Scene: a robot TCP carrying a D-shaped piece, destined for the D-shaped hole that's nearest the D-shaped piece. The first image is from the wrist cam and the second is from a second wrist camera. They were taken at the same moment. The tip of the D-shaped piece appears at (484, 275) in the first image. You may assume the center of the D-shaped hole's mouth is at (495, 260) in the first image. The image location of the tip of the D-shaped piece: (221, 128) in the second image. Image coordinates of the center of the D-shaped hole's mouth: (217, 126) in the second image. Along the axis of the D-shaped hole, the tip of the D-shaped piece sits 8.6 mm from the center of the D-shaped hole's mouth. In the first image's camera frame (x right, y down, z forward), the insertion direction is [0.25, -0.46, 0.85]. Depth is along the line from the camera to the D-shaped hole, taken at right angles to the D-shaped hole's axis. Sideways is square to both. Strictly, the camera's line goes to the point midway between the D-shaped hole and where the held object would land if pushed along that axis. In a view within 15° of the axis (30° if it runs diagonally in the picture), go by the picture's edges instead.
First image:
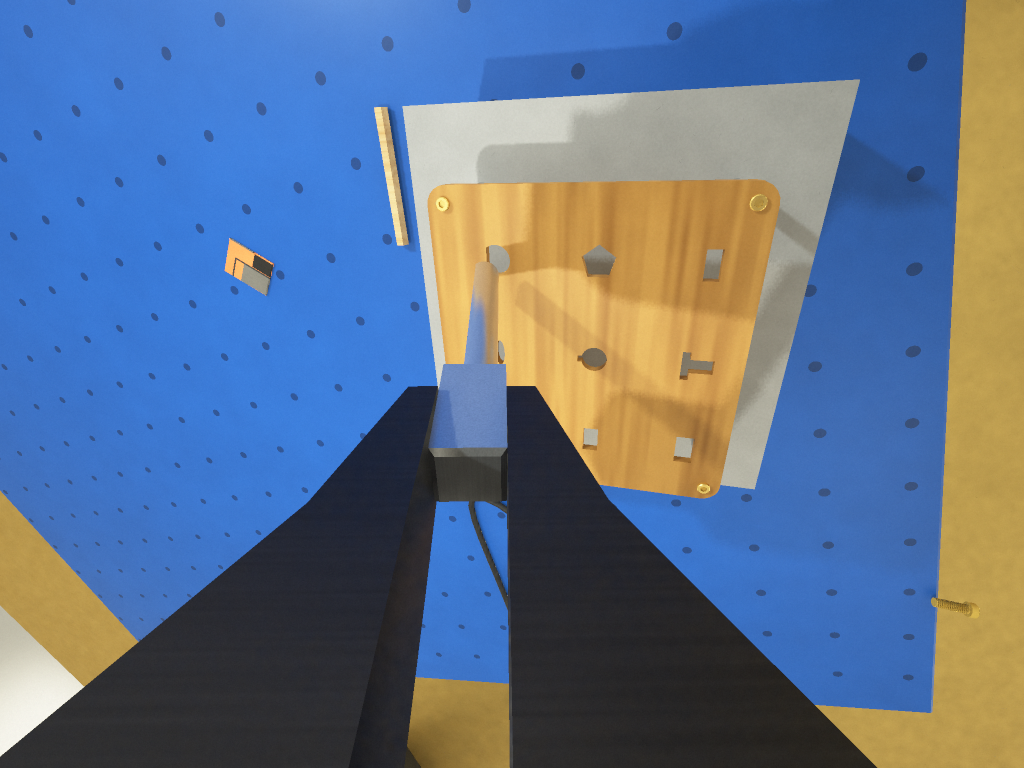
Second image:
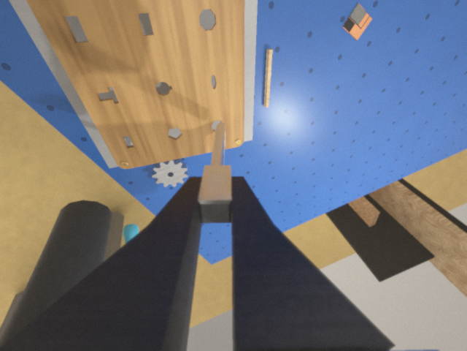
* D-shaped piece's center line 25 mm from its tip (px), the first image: (481, 311)
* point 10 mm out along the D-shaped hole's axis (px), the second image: (221, 132)
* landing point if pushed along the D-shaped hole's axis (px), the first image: (492, 268)
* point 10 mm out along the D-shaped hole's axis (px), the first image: (486, 268)
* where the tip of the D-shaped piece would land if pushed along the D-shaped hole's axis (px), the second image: (219, 123)
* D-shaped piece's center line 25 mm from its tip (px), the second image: (220, 143)
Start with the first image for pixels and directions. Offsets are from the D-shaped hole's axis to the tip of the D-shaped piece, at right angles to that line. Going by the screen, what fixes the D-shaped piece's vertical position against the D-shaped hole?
Bring it higher
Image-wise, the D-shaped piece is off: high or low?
Low
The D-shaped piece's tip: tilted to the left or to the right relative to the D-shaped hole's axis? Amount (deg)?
left, 16 deg
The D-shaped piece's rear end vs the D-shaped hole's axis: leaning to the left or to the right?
right
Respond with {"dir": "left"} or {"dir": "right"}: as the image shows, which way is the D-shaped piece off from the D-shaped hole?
{"dir": "left"}
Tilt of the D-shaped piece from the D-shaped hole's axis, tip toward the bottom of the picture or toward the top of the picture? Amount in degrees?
up, 7 deg
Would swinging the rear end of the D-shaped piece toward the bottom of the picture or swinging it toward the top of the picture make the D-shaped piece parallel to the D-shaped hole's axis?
up
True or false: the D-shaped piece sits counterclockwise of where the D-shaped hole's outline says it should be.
False.
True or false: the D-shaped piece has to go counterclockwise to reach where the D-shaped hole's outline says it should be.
True.
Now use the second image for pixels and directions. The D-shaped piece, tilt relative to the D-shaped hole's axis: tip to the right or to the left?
right
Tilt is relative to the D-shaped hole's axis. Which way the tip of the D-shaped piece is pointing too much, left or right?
It points too much to the right.
